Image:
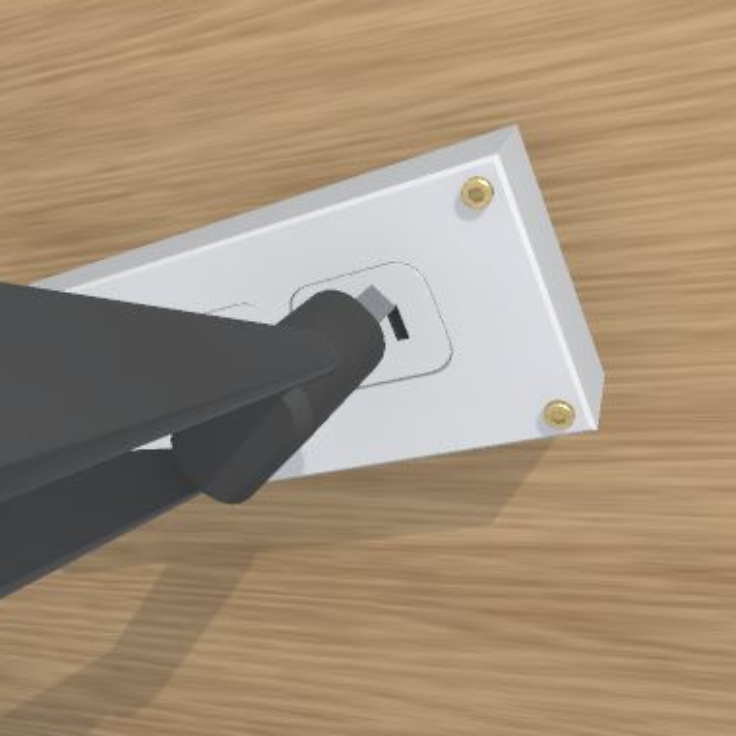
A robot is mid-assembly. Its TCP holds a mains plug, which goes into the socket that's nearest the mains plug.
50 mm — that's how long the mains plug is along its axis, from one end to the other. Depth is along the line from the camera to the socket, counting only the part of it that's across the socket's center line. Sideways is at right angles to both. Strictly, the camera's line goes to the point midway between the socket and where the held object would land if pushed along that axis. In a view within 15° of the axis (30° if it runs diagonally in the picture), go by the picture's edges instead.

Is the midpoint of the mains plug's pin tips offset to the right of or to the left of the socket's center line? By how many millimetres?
Left, 2.2 mm
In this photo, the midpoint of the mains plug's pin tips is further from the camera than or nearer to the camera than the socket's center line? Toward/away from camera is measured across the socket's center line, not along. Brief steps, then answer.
Tip at [363, 317], socket at [368, 329]
Gap along the axis ≈ 3.4 mm
Pushed straight in, it lands at [368, 310]
Its miss has a component of 15.6 px nearer to the camera
Scale that way ≈ 4.25 px/mm
Offset = 15.6 / 4.25 = 3.7 mm
Answer: Nearer
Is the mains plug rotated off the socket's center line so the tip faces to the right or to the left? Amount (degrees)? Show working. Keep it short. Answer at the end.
Tip at [363, 317]
50 mm back along its center line: [231, 438]
If it were straight, that would be at [263, 458]
The difference has a component of 38.5 px to the left
At about 6.69 px/mm, that's 38.5 / 6.69 = 5.8 mm
Its tail end leans asin(5.8 / 50) = 7° that way, so its tip points to the right
Answer: Right, 7 deg
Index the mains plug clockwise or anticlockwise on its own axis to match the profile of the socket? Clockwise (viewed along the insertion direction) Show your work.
Across its tip, its midline runs from [351, 306] to [374, 328]
Matched to the socket, that would run from [357, 302] to [368, 332]
So it's rolled about 30° anticlockwise
Answer: Clockwise
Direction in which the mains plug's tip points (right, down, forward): [0.46, -0.31, 0.84]
